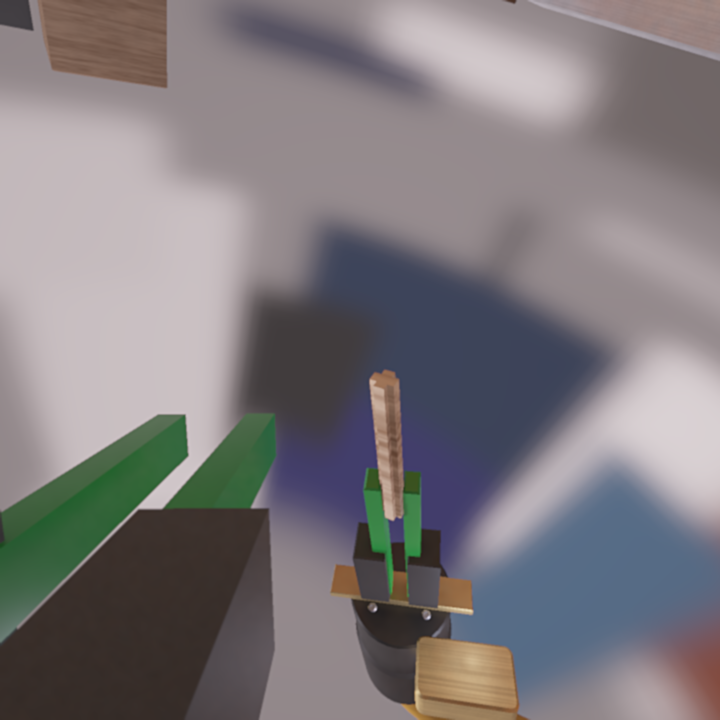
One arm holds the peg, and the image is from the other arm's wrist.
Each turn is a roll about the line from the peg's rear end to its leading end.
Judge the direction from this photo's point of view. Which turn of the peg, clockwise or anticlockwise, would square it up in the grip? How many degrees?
anticlockwise, 19.8°

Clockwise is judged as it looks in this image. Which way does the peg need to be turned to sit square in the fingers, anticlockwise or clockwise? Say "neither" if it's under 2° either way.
anticlockwise

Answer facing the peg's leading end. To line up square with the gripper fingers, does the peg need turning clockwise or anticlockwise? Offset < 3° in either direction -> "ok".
anticlockwise

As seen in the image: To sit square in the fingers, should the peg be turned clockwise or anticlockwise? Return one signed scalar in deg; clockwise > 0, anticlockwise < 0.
-19.8
